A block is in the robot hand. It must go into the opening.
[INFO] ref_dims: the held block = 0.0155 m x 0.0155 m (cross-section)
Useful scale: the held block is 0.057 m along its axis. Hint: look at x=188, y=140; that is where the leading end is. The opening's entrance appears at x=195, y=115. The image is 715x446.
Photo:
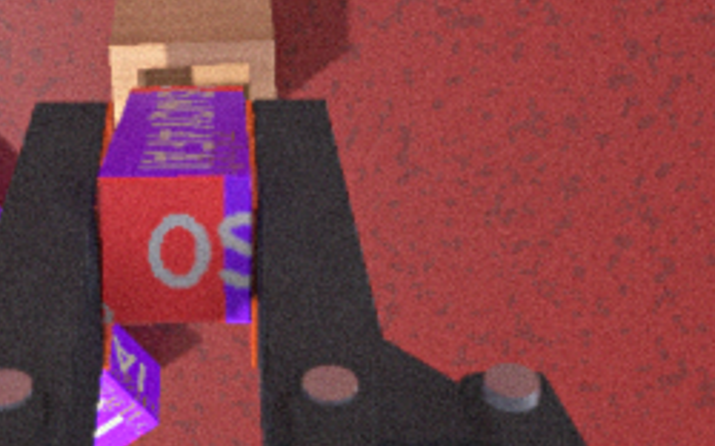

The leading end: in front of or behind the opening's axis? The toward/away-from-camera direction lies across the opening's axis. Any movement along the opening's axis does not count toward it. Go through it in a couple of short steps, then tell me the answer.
Leading end at x=188, y=140, opening at x=195, y=115
Gap along the axis ≈ 10.0 mm
Pushed straight in, it lands at x=188, y=107
Its miss has a component of 8.3 px toward the viewer
Scale that way ≈ 6.09 px/mm
Offset = 8.3 / 6.09 = 1.4 mm
=> In front

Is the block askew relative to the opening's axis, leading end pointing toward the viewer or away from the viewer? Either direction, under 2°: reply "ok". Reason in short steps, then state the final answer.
If it were straight, the block would be seen about 28° from end-on
It's seen about 12° from end-on
Its back end leans 28 - 12 = 16° toward the viewer, so its leading end points away from the viewer
=> Away

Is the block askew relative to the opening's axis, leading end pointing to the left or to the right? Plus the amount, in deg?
Right, 1°
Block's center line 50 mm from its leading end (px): x=177, y=234
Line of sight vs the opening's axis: 28°
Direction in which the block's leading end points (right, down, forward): [0.00, -0.14, 0.99]
